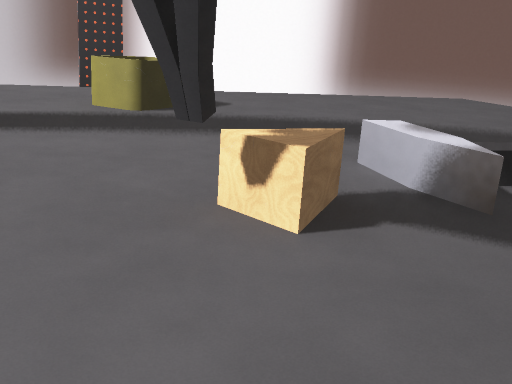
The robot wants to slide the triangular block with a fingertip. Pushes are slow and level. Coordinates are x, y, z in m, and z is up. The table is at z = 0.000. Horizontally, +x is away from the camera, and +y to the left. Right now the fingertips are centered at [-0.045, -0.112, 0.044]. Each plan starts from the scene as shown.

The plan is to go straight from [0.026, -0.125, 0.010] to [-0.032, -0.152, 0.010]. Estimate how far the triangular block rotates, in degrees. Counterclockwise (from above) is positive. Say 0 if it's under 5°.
61

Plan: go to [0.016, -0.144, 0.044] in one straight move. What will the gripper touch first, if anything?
Nothing

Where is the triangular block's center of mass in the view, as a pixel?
[288, 172]

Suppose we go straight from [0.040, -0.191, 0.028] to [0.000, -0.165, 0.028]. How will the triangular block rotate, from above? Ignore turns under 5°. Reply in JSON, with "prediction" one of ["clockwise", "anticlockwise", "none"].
{"prediction": "clockwise"}

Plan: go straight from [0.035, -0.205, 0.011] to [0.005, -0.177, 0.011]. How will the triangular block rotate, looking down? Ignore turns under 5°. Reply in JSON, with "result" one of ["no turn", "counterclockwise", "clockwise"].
{"result": "no turn"}

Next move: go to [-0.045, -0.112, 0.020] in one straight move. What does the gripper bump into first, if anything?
Nothing

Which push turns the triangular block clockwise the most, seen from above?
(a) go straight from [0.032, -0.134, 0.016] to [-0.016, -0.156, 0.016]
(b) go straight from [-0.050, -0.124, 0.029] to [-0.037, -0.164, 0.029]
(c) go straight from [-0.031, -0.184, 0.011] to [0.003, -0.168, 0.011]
(a)

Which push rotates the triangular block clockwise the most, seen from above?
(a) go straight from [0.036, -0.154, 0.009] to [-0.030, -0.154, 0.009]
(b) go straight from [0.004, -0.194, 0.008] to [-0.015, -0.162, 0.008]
(a)

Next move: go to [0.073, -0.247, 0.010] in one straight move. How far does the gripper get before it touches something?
About 0.039 m
